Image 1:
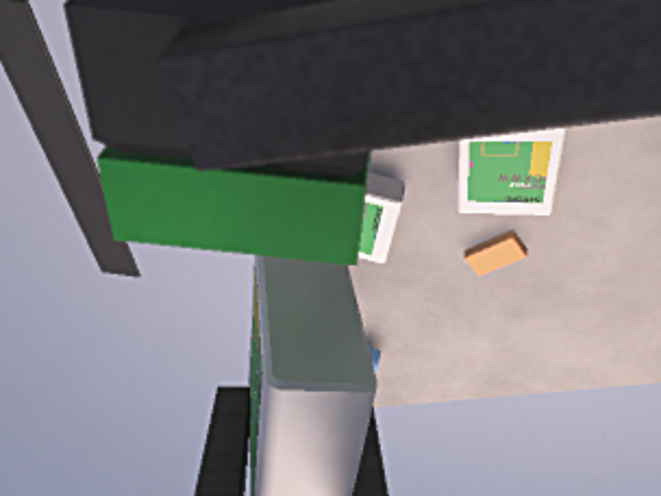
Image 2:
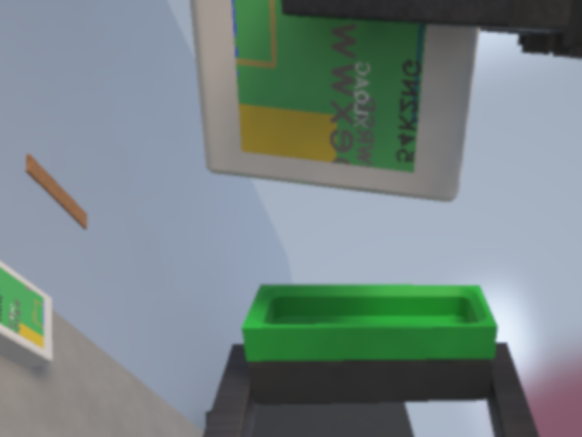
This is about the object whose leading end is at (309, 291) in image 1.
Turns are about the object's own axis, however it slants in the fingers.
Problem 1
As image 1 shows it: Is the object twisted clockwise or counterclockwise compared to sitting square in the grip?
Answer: counterclockwise
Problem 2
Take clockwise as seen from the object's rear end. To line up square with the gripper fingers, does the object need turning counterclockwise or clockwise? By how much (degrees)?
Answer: counterclockwise, 5 degrees
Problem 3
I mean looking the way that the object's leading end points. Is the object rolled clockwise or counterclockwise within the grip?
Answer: clockwise
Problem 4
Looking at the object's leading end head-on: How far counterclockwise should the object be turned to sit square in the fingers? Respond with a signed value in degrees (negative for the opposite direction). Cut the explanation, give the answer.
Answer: -5
